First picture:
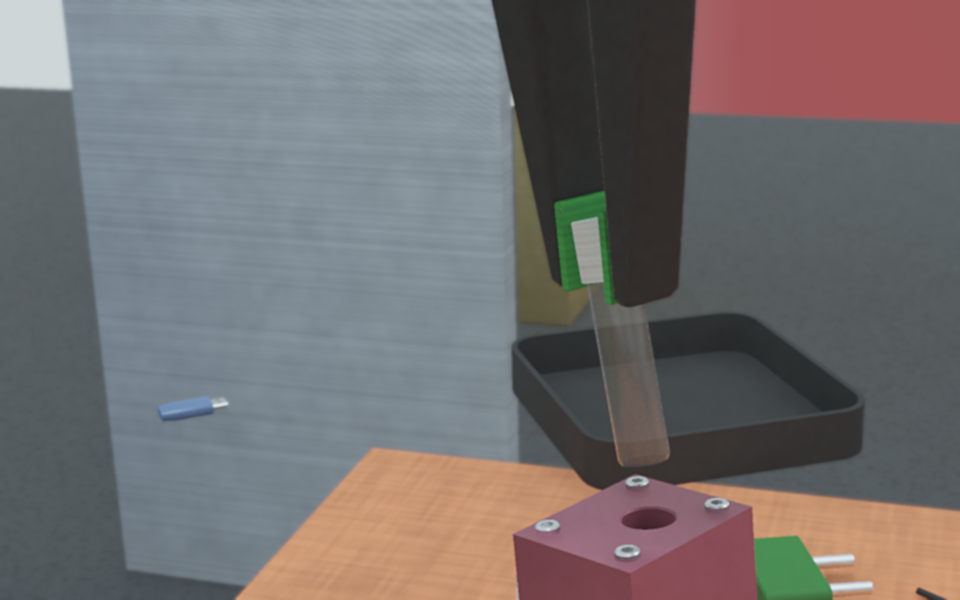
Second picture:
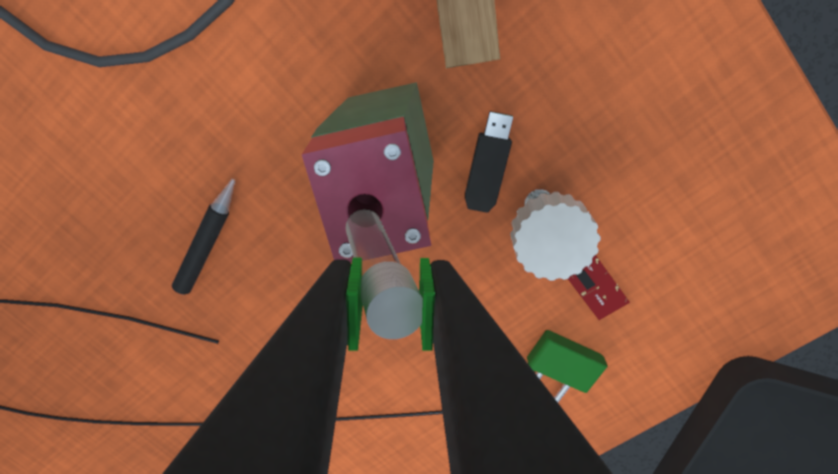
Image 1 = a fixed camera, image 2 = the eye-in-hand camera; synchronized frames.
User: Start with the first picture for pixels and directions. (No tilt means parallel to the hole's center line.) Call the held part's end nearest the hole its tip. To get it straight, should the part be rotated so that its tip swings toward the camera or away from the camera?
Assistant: Away from the camera
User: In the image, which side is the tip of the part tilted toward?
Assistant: Right
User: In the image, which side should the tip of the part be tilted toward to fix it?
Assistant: Left
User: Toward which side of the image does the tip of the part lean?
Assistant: Right
